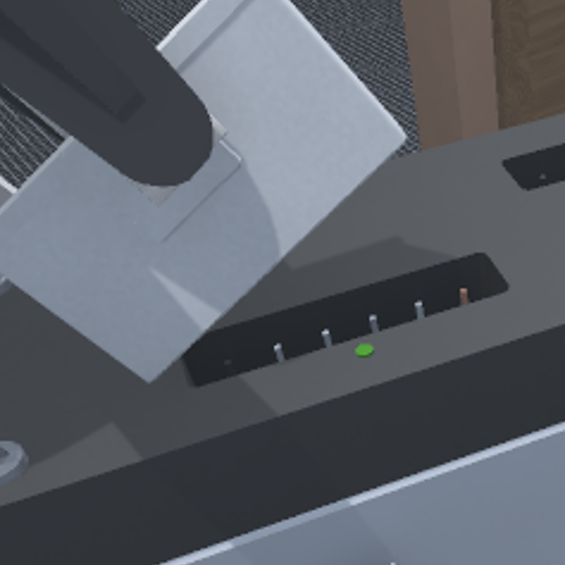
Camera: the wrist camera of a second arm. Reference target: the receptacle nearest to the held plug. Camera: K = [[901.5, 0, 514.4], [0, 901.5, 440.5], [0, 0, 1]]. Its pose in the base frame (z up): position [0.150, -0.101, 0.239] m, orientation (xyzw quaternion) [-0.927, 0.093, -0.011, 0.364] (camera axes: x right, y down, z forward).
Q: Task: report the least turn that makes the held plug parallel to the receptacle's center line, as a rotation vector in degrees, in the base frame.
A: [10, 34, 0]

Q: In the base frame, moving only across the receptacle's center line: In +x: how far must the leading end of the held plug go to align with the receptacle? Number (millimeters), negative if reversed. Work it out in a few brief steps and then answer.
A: Move right ≈ 6.2 mm, along [0.99, 0.12, 0.00]
Move away from the camera ≈ 0.9 mm, along [-0.12, 0.99, 0.00]
x: 6.2 × 0.99 + 0.9 × -0.12 = 6.0 mm
Answer: 6.0

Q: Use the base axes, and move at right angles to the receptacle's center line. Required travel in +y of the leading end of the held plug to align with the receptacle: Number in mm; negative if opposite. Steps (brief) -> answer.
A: Move right ≈ 6.2 mm, along [0.99, 0.12, 0.00]
Move away from the camera ≈ 0.9 mm, along [-0.12, 0.99, 0.00]
y: 6.2 × 0.12 + 0.9 × 0.99 = 1.6 mm
Answer: 1.6

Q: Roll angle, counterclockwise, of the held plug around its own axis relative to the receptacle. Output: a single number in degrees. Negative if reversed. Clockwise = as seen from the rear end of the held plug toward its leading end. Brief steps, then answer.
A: Across its leading end, its midline runs from [151, 369] to [403, 130]
Matched to the receptacle, that would run from [151, 373] to [401, 128]
So it's rolled about 3° clockwise
Answer: -3

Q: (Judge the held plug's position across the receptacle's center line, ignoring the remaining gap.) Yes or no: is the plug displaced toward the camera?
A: Yes

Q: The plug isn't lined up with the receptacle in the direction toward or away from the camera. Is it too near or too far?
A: Too near

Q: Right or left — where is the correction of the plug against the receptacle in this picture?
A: Right

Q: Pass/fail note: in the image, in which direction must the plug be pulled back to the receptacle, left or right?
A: Right

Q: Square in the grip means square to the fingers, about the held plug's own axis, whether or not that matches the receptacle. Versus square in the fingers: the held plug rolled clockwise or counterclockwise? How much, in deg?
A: Clockwise, 20°

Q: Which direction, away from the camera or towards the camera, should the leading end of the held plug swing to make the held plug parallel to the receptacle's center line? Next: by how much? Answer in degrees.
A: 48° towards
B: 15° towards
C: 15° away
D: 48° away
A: C

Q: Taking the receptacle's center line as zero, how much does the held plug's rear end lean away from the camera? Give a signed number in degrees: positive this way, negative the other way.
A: 15

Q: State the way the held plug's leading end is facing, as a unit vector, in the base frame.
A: [0.55, -0.16, -0.82]

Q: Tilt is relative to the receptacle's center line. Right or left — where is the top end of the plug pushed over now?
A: It is pushed over to the left.

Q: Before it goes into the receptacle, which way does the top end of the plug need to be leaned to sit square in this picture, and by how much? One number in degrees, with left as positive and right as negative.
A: -32°
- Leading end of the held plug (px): [273, 253]
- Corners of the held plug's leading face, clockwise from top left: [154, 354], [397, 122], [409, 139], [149, 386]
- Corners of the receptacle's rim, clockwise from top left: [175, 341], [484, 250], [512, 290], [188, 390]
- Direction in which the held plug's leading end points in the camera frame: [0.61, 0.58, 0.55]
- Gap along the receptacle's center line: 11.2 mm
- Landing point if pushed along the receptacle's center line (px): [296, 331]
